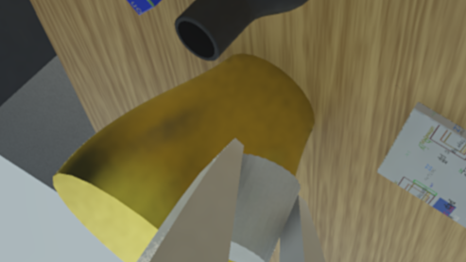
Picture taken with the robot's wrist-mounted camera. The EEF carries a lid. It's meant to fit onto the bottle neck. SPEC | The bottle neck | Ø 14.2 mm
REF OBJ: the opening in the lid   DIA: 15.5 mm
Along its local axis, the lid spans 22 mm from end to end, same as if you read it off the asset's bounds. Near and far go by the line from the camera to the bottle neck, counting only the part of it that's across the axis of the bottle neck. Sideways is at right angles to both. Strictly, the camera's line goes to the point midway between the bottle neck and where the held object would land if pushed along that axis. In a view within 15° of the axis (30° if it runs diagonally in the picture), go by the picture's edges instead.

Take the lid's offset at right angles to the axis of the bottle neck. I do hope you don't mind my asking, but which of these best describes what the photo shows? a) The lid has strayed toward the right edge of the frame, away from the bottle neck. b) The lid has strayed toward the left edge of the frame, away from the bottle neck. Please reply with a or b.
a
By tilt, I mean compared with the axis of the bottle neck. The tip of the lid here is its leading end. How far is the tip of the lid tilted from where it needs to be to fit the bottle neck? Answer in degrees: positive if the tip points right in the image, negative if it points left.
-12.7°
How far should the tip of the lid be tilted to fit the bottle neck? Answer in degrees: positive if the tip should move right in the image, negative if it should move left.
+12.7°
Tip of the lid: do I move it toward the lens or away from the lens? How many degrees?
Away from the lens, 1.5°
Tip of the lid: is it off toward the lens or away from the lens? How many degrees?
Toward the lens, 1.5°
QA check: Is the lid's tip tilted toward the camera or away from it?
The tip is tilted 1.5° toward the camera.
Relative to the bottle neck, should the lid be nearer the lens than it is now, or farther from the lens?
Nearer
